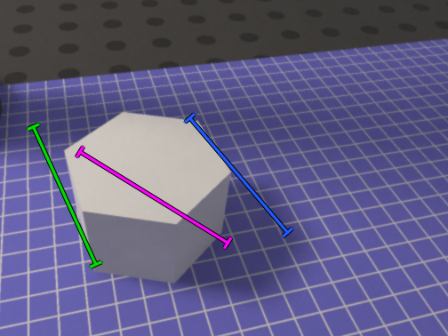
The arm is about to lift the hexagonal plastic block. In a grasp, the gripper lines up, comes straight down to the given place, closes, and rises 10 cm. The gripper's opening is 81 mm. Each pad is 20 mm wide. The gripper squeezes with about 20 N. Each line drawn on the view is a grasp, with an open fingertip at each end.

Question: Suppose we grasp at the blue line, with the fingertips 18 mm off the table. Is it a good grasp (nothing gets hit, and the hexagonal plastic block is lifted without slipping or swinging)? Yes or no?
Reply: No
